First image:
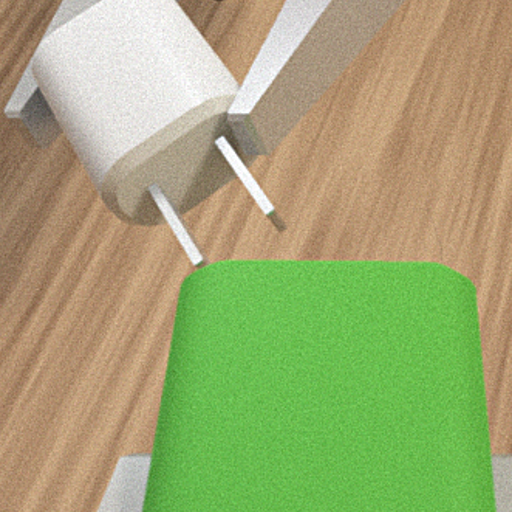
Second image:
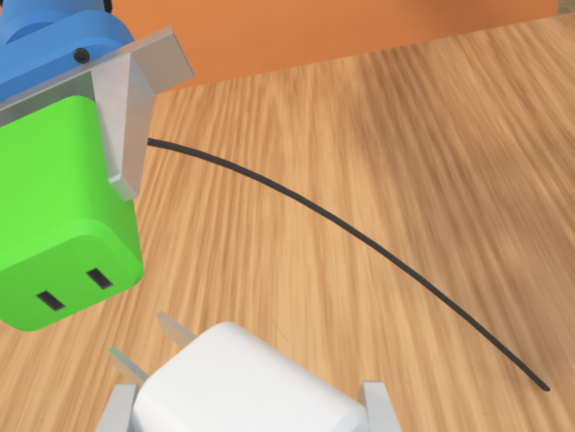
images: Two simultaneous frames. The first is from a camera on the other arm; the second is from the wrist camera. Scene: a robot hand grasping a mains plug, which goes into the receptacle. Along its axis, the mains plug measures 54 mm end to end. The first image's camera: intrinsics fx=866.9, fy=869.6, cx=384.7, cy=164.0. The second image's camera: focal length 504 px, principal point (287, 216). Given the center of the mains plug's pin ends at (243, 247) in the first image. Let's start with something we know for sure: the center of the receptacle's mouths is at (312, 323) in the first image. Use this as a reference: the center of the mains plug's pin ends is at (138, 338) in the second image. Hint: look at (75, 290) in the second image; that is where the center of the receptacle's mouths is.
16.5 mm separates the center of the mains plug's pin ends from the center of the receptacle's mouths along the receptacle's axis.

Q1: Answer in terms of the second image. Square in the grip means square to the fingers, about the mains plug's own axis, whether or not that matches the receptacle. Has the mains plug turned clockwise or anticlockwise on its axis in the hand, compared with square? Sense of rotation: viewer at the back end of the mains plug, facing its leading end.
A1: anticlockwise

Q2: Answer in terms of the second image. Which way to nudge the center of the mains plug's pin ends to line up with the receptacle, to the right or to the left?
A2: left

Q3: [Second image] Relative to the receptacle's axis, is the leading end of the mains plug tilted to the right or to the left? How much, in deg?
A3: 28° left

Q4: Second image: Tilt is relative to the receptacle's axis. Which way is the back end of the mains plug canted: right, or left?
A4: It's canted right.

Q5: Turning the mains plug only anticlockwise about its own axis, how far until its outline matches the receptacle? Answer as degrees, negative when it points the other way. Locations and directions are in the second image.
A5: 17

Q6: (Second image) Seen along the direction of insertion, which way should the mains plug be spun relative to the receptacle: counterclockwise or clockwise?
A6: It should be spun counterclockwise.

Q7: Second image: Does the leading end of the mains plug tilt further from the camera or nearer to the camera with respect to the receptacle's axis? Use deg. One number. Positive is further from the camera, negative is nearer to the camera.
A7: 17
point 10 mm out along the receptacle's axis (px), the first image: (316, 261)
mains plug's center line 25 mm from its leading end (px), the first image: (173, 141)
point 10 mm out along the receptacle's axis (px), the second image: (76, 323)
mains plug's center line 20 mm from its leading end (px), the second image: (195, 384)
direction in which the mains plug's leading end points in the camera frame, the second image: [-0.75, -0.32, 0.58]
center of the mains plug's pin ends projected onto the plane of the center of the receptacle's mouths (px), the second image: (131, 283)
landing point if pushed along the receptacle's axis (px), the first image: (231, 345)

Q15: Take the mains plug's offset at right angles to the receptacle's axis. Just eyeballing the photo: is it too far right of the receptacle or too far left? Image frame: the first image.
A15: It's too far left.

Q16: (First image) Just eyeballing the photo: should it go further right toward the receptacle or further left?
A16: It should go further right.

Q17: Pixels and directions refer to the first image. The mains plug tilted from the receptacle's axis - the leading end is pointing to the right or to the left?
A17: right

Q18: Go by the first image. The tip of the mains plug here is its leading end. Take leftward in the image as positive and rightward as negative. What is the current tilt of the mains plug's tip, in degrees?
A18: -33°
